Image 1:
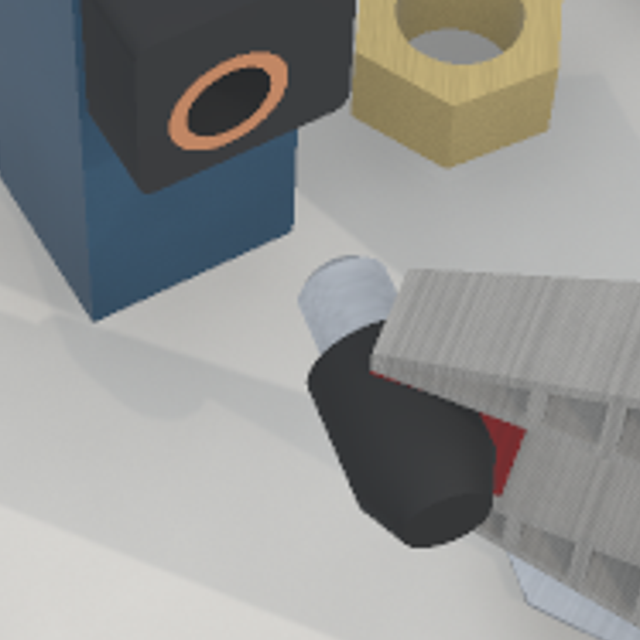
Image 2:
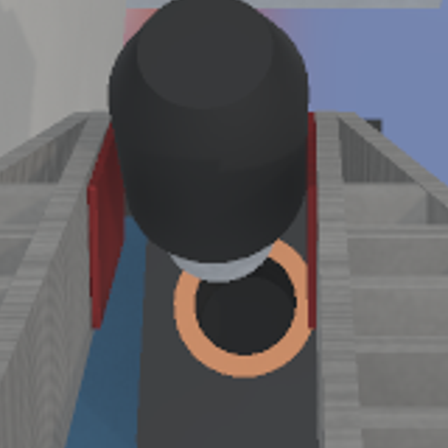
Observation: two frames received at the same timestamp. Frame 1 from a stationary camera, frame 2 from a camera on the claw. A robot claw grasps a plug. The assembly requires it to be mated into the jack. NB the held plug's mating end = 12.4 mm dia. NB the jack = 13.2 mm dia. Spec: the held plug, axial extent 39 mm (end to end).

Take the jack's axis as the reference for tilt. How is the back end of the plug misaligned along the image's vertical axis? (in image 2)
Tilted up

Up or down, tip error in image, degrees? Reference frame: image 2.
Down 10°
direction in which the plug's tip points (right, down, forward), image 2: [-0.01, 0.63, 0.78]
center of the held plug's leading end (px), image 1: [337, 276]
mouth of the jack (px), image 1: [228, 102]
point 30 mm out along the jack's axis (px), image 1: [340, 263]
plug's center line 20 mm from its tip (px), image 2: [213, 149]
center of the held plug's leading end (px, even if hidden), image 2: [220, 234]
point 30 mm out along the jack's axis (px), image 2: [236, 242]
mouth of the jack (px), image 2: [245, 302]
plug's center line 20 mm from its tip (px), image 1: [392, 398]
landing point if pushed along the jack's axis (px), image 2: [232, 296]
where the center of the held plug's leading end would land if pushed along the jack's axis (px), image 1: [223, 111]
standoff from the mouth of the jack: 30.6 mm
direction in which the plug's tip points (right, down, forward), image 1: [-0.34, -0.83, 0.45]
